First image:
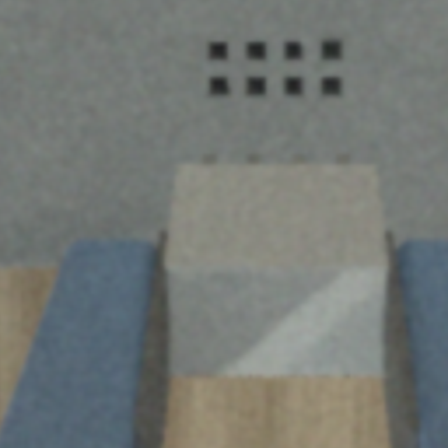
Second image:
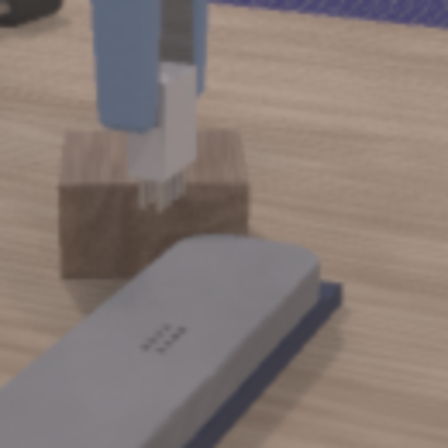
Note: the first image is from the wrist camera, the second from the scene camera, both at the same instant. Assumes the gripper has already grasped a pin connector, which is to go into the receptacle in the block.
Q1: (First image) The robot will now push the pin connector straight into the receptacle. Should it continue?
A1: Yes. It's lined up and straight, so guide it straight in.
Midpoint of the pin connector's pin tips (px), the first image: [276, 181]
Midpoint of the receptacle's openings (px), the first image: [275, 68]
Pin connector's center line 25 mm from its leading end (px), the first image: [276, 310]
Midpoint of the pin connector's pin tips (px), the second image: [162, 201]
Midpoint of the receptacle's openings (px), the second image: [163, 338]
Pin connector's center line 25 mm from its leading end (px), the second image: [162, 82]
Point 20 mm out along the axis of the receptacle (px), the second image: [162, 247]
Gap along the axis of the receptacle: 30.1 mm
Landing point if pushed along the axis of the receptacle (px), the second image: [164, 338]
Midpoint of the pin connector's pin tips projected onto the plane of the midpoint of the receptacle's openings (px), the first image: [275, 66]
